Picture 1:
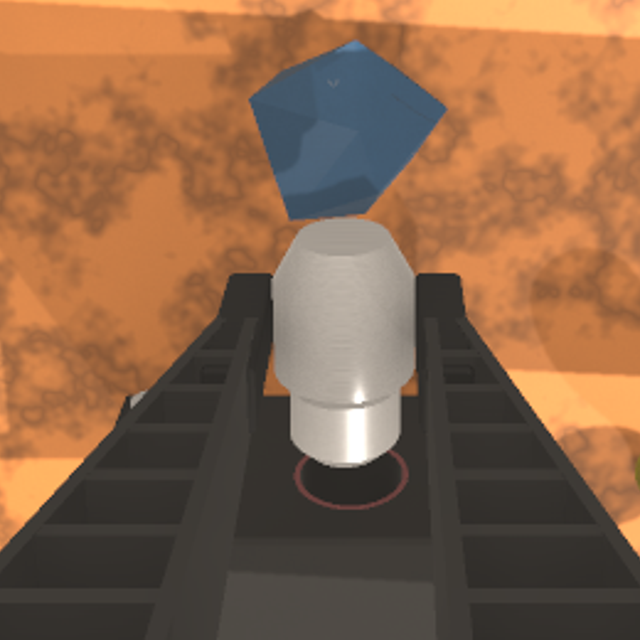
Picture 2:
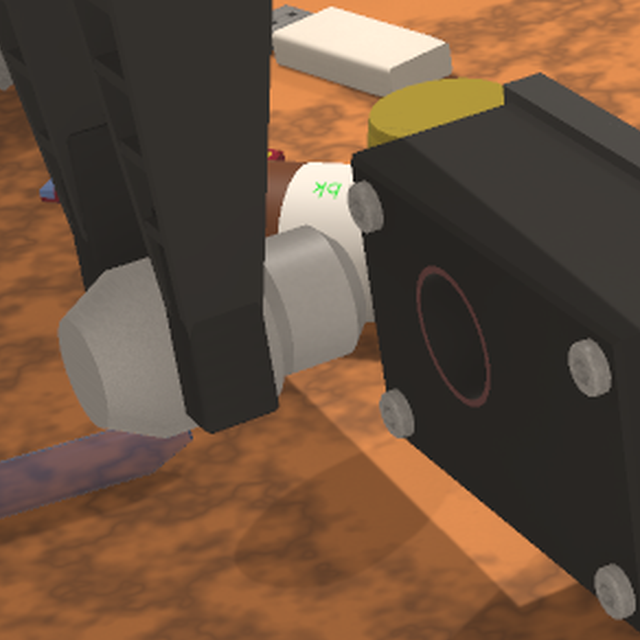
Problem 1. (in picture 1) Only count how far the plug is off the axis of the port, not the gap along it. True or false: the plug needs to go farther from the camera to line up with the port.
True
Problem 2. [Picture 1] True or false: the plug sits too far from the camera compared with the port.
False
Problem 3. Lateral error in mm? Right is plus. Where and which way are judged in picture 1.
-0.9 mm
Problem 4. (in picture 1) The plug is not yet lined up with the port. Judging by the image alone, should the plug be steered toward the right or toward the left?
Toward the right
